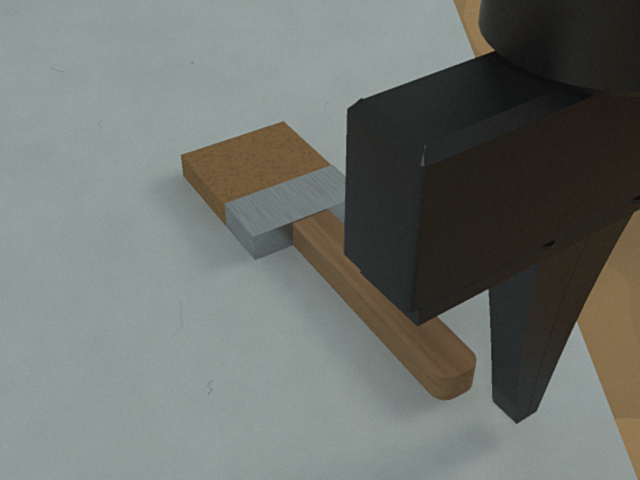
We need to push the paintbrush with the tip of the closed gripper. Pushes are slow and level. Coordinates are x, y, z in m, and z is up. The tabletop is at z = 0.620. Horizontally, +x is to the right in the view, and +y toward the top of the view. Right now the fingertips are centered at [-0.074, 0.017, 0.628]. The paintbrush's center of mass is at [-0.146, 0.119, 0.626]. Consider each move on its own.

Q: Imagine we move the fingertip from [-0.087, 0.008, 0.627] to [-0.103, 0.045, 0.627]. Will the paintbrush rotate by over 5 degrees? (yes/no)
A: no

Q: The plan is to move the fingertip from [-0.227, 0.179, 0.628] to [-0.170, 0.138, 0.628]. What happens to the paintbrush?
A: It slides along with almost no turn.

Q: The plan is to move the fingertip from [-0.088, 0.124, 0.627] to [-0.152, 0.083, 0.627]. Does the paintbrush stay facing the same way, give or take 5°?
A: No
